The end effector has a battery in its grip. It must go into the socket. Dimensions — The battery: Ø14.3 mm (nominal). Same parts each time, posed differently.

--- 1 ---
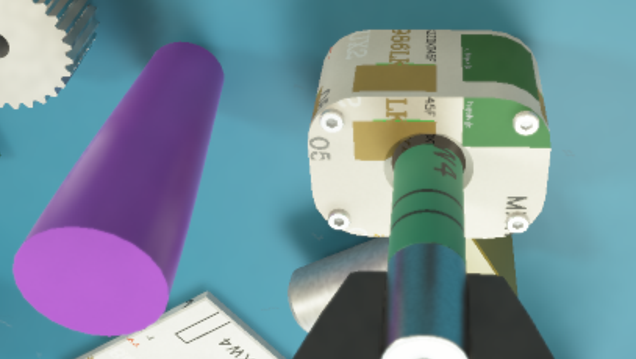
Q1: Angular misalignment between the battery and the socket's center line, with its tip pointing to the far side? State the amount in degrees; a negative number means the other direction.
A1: 0

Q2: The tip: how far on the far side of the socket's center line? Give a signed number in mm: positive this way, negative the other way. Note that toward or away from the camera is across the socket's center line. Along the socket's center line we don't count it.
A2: 0

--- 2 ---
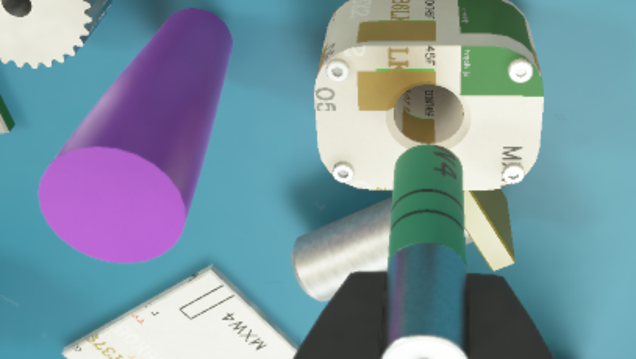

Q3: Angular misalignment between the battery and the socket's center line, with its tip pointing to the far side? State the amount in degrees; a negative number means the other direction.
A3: -3

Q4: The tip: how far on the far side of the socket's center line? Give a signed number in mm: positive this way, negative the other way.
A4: 4

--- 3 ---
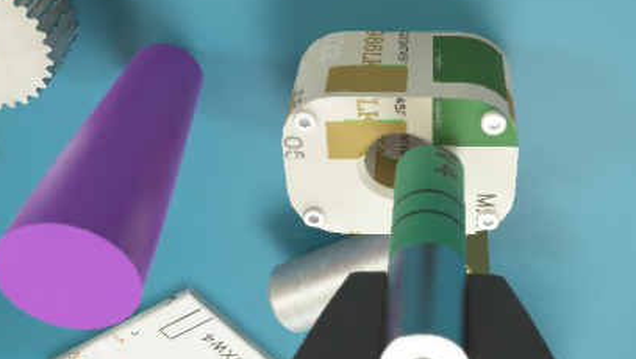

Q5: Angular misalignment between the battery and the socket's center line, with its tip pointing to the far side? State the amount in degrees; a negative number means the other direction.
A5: 0

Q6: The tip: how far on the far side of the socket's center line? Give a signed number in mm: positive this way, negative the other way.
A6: -2
